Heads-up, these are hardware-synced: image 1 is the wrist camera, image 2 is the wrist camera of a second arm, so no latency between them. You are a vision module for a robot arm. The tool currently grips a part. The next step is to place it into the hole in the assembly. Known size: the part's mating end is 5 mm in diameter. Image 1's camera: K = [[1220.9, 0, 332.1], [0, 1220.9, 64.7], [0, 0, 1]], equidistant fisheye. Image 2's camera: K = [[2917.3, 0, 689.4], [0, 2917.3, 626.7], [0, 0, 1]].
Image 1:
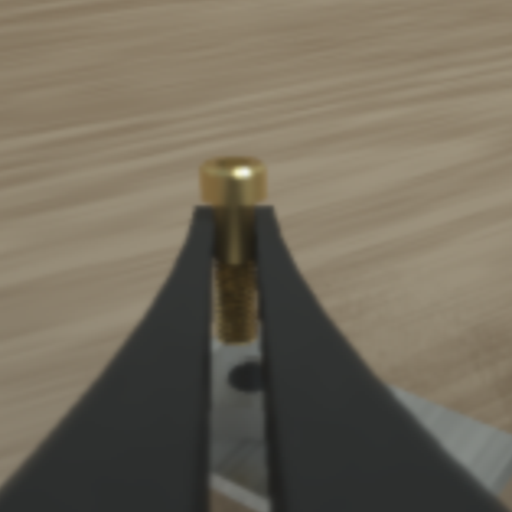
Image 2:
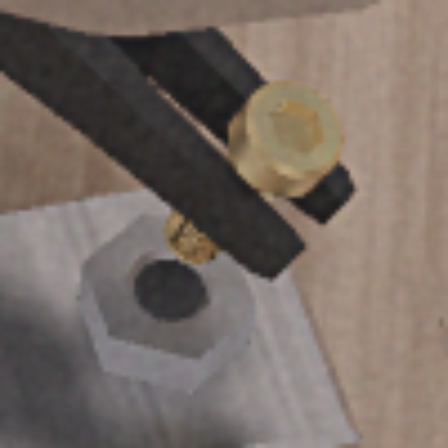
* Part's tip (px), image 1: [236, 338]
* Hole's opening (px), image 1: [250, 373]
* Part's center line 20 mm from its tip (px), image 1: [233, 177]
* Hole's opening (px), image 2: [170, 285]
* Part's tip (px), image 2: [192, 236]
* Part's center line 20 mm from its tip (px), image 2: [288, 136]
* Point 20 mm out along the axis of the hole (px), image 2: [199, 142]
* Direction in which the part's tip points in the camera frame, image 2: [-0.50, 0.25, 0.83]
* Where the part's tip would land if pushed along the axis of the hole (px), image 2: [184, 273]
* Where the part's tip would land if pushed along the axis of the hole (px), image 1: [237, 373]
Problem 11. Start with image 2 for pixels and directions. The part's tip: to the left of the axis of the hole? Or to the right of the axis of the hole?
Right
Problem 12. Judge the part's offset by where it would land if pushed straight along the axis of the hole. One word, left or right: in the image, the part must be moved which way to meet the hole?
left
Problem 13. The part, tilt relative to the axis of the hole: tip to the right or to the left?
Left
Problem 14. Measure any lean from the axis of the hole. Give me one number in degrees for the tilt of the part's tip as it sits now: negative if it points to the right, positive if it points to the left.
+16°
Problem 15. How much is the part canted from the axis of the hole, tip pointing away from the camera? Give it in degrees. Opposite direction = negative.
7
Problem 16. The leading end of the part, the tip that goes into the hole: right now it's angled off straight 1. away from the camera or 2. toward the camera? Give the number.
1
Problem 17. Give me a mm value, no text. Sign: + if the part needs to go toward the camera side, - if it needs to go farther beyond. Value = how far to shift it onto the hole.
1
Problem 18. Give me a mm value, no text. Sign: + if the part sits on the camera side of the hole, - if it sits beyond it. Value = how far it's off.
-1
